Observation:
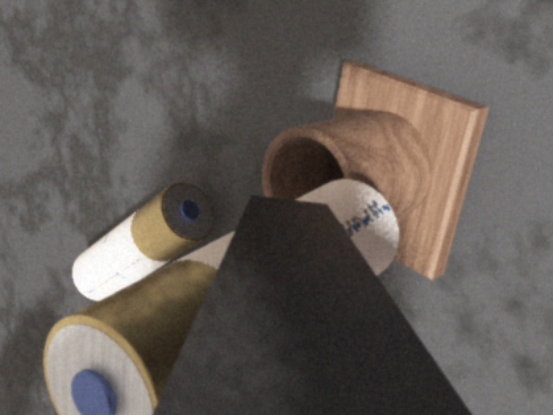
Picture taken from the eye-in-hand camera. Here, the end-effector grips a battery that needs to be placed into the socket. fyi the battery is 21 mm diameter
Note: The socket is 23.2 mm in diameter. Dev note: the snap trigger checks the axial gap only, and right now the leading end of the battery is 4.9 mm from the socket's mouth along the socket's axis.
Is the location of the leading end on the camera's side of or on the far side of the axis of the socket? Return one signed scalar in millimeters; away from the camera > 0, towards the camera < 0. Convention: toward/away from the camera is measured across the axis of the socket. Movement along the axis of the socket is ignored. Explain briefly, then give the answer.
Leading end at (352, 228), socket at (304, 188)
Gap along the axis ≈ 4.9 mm
Pushed straight in, it lands at (366, 223)
Its miss has a component of 47.6 px towards the camera
Scale that way ≈ 3.45 px/mm
Offset = 47.6 / 3.45 = 13.8 mm
=> -13.8
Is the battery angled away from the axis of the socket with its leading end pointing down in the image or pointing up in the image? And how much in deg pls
Up, 6°
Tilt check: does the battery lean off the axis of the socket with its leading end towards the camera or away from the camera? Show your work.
If it were straight, the battery would be seen about 41° from end-on
It's seen about 33° from end-on
Its tail end leans 41 - 33 = 8° towards the camera, so its leading end points away from the camera
=> Away
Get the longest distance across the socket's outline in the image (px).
103 px
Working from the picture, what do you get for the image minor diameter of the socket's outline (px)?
74 px
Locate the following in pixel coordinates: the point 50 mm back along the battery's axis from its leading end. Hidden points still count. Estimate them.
(197, 329)
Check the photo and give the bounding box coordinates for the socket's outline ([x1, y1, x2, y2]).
[267, 137, 344, 238]
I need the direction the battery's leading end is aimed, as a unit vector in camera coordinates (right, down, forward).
[0.54, -0.23, 0.81]
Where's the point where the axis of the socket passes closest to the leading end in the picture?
(289, 192)
